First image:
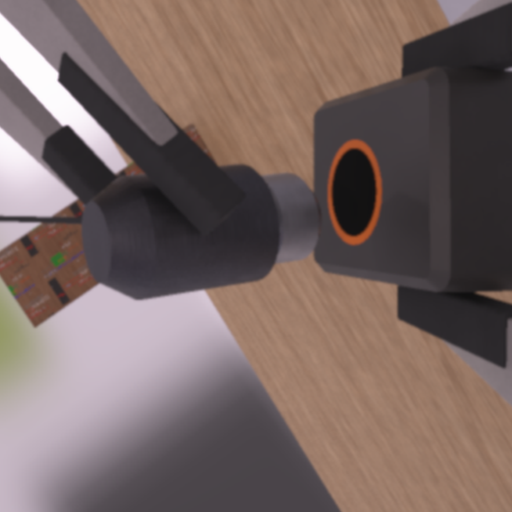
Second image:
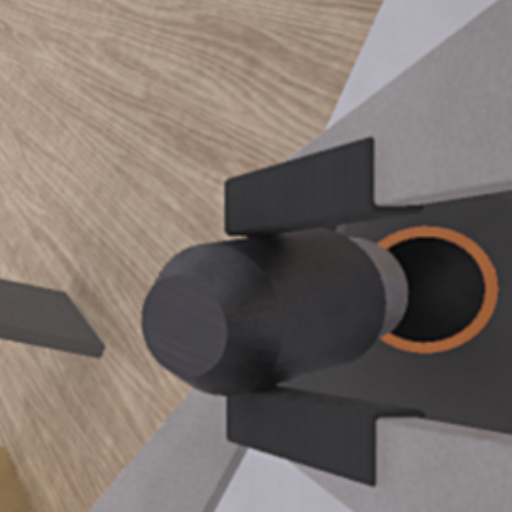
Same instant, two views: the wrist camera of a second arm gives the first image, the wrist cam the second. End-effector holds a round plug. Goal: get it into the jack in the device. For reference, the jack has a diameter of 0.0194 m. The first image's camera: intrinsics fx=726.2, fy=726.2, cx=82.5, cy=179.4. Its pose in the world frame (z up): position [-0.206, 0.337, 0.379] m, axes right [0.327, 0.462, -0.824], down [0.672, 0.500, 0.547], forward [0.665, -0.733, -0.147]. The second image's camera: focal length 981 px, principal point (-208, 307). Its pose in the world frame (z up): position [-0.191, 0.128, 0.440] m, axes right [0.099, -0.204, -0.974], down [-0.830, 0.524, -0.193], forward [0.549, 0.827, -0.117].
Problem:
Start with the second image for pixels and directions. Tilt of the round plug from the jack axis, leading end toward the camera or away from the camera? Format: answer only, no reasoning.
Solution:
Toward

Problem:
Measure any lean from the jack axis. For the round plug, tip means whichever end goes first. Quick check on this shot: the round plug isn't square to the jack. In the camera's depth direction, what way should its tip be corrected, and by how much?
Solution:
Away from the camera, 10°

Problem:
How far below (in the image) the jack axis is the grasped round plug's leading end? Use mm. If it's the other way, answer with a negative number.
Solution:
0

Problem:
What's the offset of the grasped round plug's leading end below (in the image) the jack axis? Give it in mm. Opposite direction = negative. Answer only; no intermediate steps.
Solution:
0

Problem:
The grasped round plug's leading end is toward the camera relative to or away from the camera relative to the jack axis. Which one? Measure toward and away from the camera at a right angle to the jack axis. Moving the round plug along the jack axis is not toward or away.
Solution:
Away

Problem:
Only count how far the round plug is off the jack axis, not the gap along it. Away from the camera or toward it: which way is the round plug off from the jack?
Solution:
away

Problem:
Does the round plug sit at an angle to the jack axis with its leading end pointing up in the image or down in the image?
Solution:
Up

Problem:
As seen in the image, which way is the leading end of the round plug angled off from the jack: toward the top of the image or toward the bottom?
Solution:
top

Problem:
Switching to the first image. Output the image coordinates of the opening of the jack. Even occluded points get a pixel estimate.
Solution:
(352, 192)

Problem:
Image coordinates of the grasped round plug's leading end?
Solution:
(302, 214)

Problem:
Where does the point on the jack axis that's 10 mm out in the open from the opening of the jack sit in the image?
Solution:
(309, 191)

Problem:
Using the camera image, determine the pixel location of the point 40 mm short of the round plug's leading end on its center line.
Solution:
(129, 237)

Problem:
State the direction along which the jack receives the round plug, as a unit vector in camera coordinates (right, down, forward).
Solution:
[0.99, 0.02, 0.14]

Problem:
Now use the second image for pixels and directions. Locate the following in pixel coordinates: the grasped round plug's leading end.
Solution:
(362, 288)

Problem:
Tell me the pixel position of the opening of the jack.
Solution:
(422, 289)

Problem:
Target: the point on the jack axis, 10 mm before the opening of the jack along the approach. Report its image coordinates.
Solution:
(401, 289)

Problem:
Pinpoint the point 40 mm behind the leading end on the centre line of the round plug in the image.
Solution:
(212, 320)

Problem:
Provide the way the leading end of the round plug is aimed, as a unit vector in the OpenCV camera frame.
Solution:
[0.87, -0.13, 0.48]

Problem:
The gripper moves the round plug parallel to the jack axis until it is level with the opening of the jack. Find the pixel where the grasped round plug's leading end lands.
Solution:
(389, 288)

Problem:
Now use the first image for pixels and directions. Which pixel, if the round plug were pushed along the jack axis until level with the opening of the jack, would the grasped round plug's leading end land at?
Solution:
(357, 215)
